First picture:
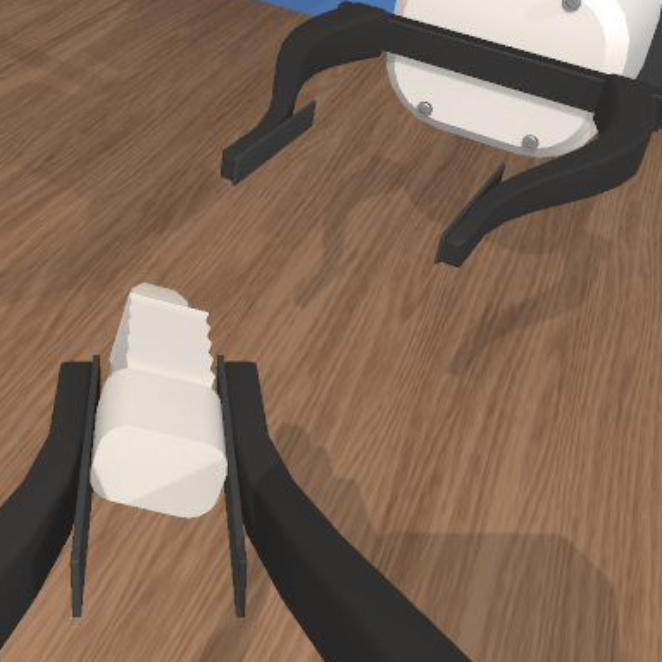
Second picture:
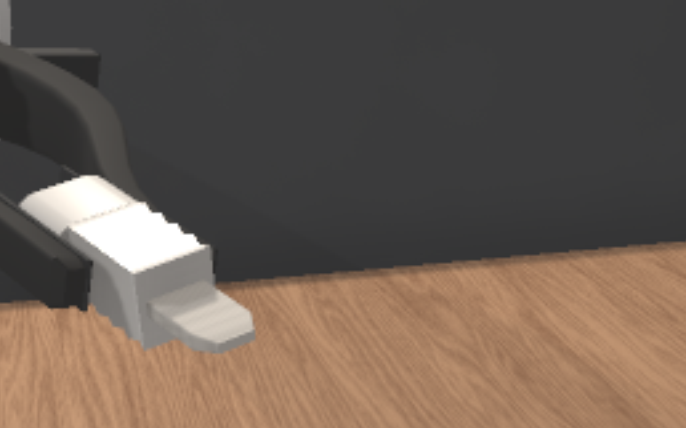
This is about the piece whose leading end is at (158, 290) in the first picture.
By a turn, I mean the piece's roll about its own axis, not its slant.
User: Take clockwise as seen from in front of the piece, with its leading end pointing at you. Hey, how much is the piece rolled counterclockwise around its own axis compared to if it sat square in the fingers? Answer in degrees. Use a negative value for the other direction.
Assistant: 16
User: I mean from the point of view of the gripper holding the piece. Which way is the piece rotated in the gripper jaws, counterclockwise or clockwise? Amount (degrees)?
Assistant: Clockwise, 16°
